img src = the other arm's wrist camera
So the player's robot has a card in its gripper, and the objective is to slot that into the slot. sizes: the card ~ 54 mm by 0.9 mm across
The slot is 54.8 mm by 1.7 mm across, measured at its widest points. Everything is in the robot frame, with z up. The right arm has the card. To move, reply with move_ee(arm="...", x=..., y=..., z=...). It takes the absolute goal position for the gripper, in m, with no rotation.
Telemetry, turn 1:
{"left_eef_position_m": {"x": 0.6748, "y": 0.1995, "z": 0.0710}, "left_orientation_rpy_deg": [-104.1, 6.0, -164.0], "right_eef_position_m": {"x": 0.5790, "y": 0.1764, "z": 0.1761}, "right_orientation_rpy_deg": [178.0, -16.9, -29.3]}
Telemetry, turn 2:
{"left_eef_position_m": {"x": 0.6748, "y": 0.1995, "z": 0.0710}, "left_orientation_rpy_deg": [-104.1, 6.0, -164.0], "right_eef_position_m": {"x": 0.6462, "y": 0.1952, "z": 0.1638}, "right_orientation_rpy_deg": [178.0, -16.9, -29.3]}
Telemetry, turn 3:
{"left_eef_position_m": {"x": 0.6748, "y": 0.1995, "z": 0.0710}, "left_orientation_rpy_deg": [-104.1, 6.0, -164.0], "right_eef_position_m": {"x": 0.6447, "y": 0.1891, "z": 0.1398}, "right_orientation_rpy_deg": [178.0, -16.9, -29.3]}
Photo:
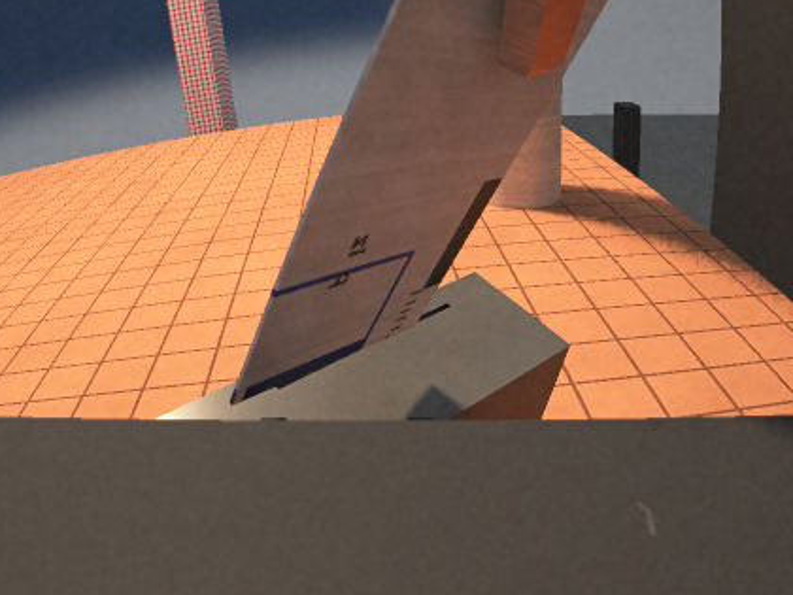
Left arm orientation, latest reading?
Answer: [-104.1, 6.0, -164.0]
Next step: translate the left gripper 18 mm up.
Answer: move_ee(arm="left", x=0.6748, y=0.1995, z=0.0890)
